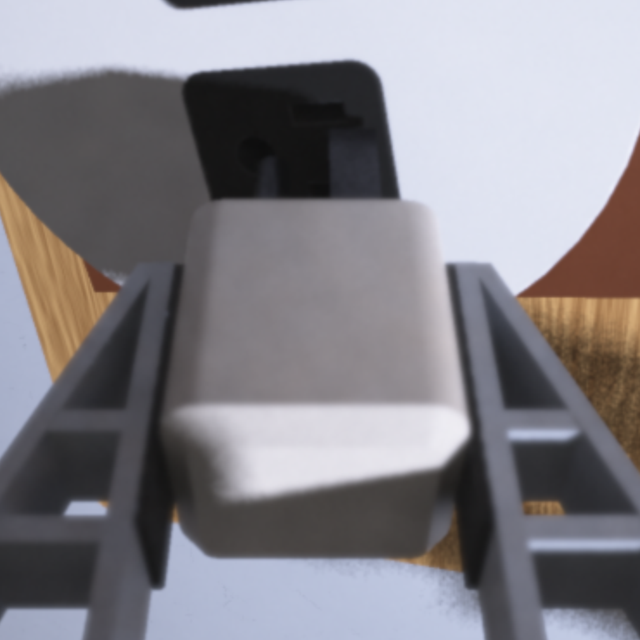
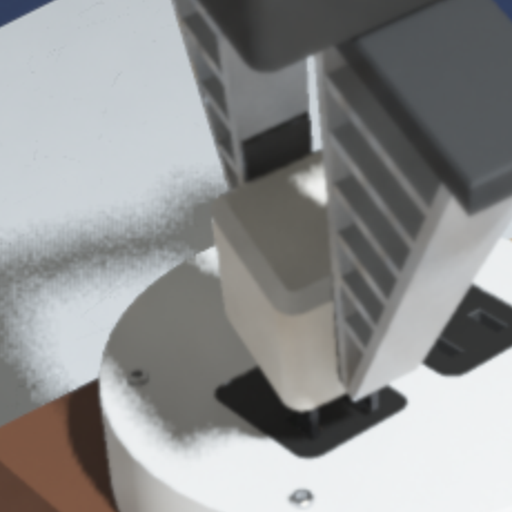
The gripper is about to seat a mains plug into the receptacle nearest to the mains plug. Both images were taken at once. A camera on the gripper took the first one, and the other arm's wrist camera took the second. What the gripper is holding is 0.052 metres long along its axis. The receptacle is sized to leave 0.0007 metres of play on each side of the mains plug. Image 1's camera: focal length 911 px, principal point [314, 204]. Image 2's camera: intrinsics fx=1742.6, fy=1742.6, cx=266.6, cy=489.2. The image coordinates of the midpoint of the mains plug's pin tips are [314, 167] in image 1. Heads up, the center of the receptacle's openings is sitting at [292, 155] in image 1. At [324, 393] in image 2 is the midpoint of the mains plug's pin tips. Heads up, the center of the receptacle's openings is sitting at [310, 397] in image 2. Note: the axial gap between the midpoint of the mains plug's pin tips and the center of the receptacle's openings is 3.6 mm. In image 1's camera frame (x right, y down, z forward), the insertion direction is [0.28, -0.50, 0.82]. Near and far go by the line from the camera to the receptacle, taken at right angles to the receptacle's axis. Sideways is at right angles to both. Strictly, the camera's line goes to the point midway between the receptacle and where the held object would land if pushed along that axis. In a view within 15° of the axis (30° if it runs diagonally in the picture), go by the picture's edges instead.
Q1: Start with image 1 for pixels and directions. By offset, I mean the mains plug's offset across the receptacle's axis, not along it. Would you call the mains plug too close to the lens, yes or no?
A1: Yes

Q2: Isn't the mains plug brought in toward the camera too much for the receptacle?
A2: Yes

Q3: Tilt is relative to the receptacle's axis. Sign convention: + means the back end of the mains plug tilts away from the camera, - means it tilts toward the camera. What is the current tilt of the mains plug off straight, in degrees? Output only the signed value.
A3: +2

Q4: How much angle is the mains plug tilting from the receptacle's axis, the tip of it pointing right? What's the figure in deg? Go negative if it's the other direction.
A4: -19

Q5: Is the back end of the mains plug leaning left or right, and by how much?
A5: Right, 19°

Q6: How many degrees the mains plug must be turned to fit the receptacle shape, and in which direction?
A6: 13° counterclockwise

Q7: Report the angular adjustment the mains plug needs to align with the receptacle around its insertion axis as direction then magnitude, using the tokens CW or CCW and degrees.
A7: CCW 13
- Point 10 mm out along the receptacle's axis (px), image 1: [270, 188]
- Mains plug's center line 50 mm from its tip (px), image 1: [314, 485]
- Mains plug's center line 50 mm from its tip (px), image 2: [311, 227]
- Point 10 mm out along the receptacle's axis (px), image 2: [309, 355]
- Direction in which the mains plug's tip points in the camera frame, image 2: [0.07, 0.50, 0.86]
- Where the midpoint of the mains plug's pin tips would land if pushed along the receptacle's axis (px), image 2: [324, 408]
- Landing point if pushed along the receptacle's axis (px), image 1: [321, 155]
